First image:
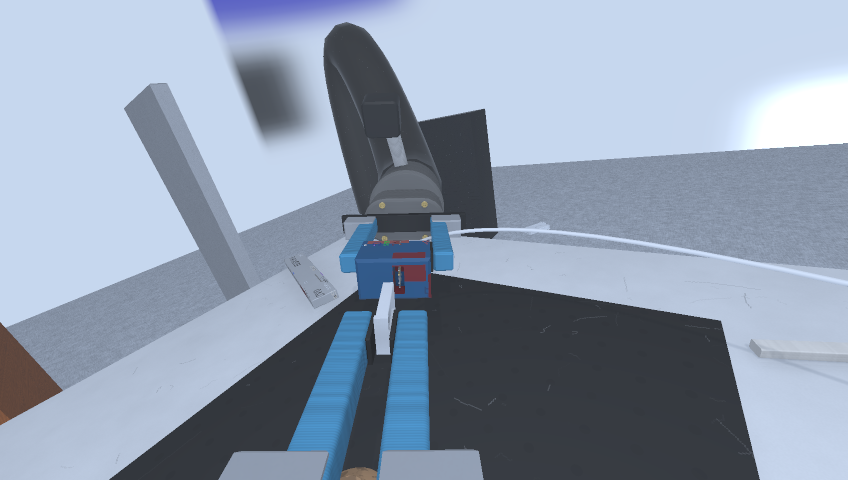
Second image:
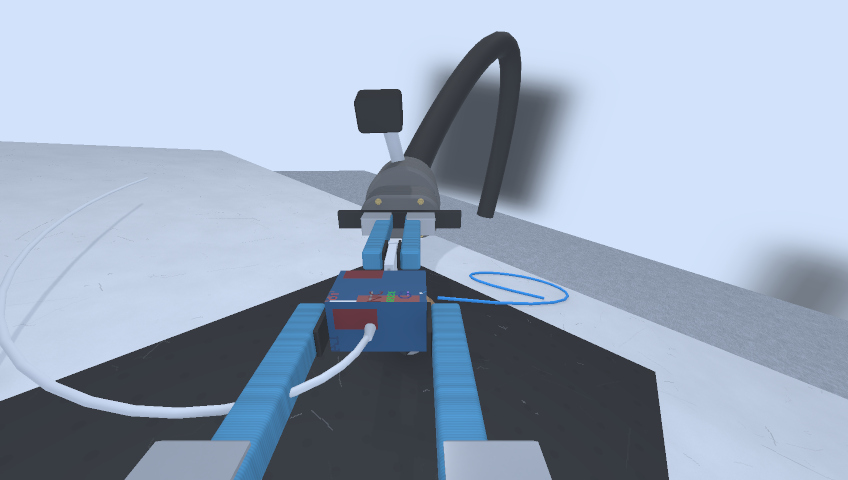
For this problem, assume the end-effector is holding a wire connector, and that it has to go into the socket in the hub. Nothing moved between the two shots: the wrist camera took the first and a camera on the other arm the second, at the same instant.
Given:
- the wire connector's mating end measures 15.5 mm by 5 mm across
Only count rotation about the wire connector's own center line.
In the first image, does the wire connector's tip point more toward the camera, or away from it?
away
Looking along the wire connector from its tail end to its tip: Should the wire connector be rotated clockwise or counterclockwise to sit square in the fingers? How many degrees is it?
0 degrees
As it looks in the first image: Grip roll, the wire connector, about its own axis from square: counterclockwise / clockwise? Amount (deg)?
0 degrees
